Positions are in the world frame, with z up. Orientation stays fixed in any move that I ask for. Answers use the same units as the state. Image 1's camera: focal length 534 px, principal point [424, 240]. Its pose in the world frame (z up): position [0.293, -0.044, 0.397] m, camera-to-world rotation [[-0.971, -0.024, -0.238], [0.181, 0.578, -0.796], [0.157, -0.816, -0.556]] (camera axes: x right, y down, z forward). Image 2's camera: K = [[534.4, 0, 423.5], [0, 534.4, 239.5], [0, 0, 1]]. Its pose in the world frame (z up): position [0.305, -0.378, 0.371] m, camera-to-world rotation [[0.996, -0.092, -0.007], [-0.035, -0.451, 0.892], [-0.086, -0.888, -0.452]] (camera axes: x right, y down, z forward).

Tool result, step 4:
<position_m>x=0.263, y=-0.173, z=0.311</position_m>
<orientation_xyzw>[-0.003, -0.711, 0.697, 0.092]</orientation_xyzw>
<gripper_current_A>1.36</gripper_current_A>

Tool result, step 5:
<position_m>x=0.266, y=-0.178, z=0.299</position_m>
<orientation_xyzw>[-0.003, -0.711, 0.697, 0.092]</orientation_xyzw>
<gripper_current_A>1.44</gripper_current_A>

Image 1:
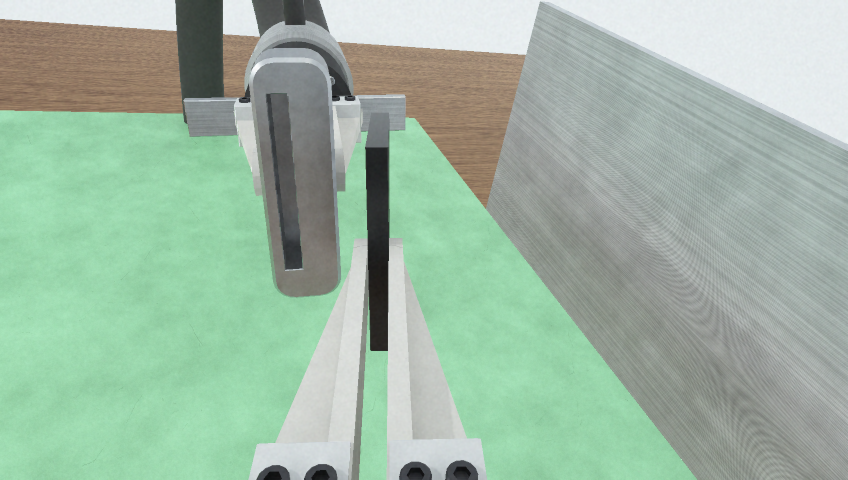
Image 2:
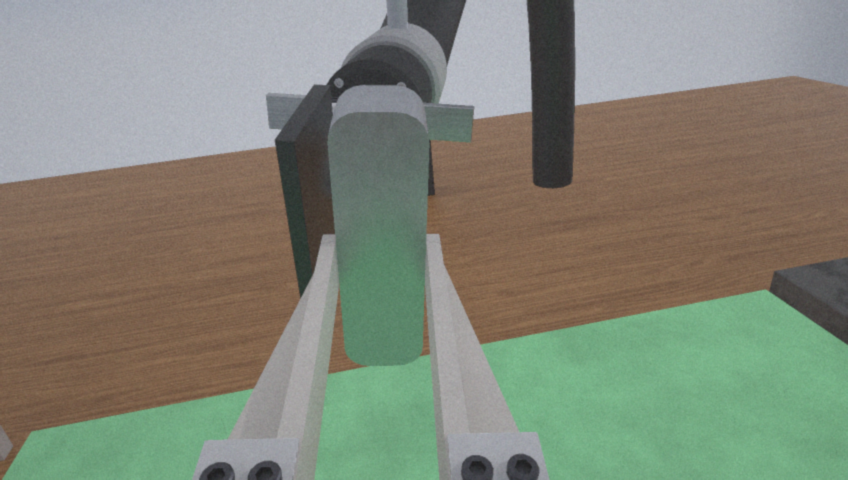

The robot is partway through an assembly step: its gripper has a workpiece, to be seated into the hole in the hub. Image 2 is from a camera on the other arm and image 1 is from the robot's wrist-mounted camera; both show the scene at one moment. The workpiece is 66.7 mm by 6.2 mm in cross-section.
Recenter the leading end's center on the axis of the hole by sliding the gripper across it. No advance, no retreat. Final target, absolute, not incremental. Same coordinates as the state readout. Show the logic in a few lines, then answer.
Now at x=0.266, y=-0.178, z=0.299
Move by x=0.034, y=0.000, z=0.003
x: 0.266 + 0.034 = 0.300
y: -0.178 + 0.000 = -0.178
z: 0.299 + 0.003 = 0.302
=> x=0.300, y=-0.178, z=0.302
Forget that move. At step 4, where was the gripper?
x=0.263, y=-0.173, z=0.311
